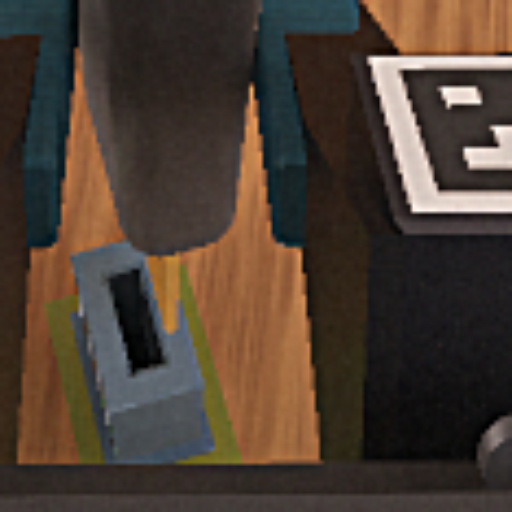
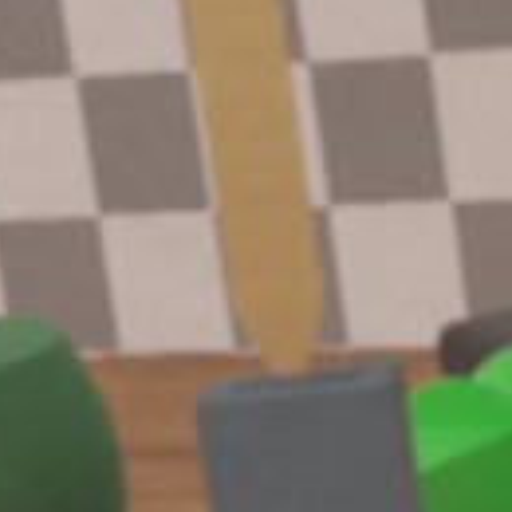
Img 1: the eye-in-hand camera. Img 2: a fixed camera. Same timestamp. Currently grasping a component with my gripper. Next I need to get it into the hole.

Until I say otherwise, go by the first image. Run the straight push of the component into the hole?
Not yet. Shift the component 4.0 mm left. Then guide it straight in.
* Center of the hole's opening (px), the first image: (135,318)
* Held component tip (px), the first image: (161,308)
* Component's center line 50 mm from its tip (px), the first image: (159,200)
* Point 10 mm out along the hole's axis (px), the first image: (133,300)
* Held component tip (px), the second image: (290,372)
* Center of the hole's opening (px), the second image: (298,379)
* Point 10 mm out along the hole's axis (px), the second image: (285,298)
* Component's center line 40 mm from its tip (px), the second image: (237,35)
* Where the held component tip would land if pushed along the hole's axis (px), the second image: (292,386)
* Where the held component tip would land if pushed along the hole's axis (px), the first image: (161,311)
